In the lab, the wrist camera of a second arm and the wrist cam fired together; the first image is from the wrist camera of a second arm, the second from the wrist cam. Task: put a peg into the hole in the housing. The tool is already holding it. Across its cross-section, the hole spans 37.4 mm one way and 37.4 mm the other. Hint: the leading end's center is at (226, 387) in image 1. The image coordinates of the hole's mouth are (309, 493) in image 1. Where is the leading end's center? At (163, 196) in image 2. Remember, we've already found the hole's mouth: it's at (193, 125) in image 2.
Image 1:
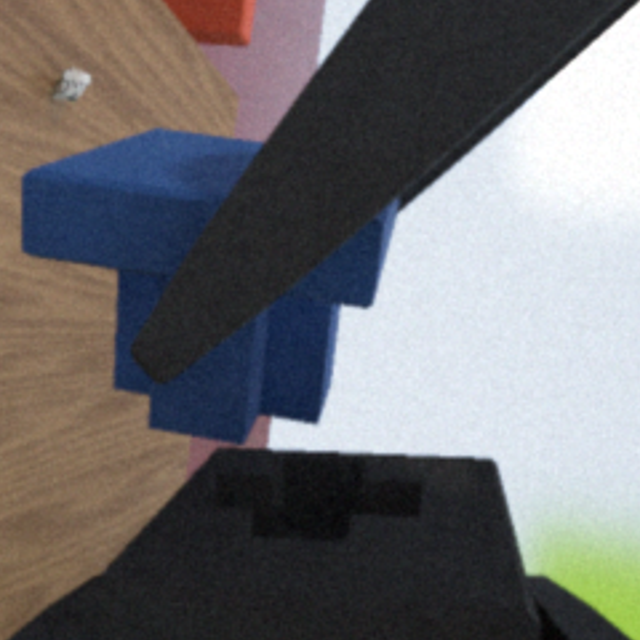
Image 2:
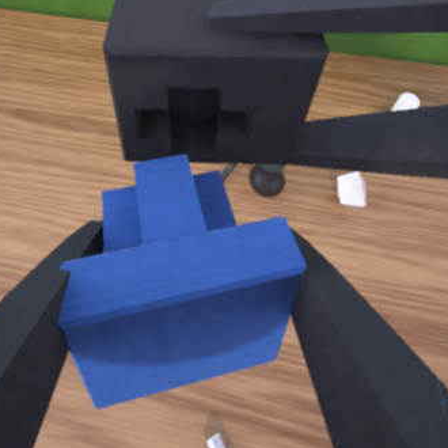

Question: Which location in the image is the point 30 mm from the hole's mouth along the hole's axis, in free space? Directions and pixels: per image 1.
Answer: (308, 317)
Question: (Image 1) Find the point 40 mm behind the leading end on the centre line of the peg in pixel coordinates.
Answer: (243, 175)
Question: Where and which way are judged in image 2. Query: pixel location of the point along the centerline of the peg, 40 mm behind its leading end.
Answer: (188, 338)
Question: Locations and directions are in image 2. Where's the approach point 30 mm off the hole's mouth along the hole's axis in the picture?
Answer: (192, 218)
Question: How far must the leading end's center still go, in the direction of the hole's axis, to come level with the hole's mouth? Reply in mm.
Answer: 15.6 mm
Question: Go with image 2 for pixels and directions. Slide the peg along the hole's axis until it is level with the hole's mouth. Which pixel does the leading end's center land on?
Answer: (165, 153)
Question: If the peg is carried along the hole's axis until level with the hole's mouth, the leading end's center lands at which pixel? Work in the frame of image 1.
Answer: (227, 470)
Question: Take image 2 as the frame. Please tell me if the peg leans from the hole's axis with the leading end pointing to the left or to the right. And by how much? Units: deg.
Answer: Left, 13°
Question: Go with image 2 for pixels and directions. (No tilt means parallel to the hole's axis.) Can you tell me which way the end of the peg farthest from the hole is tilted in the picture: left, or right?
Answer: Right
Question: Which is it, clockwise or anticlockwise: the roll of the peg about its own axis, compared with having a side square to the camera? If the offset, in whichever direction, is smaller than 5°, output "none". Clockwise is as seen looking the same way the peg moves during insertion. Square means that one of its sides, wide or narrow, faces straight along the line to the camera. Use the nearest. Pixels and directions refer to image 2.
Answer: none
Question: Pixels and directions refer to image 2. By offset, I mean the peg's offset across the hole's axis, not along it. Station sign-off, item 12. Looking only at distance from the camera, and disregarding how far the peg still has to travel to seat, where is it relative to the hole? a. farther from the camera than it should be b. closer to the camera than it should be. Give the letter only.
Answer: a
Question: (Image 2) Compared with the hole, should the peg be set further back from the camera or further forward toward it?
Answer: Further forward
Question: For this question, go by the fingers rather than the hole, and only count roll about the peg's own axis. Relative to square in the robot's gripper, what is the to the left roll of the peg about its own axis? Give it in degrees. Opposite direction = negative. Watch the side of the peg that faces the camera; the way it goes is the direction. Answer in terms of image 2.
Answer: 1
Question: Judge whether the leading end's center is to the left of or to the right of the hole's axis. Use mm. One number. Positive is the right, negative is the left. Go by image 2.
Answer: -8.9
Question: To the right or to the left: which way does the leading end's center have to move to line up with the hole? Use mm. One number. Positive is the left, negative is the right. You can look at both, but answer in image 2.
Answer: -8.9
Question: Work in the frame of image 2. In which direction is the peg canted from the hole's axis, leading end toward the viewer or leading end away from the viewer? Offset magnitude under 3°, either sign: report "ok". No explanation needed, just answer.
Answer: Away
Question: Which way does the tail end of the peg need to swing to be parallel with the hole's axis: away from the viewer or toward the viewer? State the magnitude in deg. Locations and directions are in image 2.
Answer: Away, 9°
